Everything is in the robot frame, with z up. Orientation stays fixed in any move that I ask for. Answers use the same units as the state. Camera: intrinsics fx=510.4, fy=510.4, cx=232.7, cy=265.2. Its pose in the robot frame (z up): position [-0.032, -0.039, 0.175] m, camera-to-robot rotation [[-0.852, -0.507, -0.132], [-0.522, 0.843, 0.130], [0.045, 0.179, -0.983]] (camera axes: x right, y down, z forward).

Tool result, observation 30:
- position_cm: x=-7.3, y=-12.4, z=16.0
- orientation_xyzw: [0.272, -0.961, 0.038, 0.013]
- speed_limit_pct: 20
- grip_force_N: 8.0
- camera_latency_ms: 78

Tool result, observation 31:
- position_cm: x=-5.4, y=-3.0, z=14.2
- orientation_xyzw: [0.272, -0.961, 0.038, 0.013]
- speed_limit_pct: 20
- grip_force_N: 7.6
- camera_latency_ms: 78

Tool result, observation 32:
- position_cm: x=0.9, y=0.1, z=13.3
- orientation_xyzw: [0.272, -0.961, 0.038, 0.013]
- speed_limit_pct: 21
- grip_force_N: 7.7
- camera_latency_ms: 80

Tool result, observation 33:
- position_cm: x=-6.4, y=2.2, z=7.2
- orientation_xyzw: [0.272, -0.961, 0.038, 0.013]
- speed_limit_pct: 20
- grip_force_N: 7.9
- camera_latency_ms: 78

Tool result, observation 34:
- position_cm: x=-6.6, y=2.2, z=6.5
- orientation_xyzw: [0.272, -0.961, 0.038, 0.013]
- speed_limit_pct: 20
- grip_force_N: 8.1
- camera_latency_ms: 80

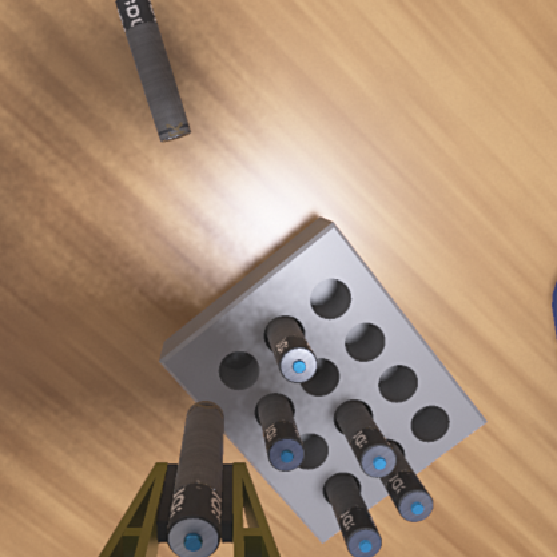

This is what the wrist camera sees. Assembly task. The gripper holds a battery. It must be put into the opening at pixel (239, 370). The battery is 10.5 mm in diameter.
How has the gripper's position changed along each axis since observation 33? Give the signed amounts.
x=-0.2, y=0.0, z=-0.7
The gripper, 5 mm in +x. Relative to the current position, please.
x=0.5, y=0.0, z=0.0
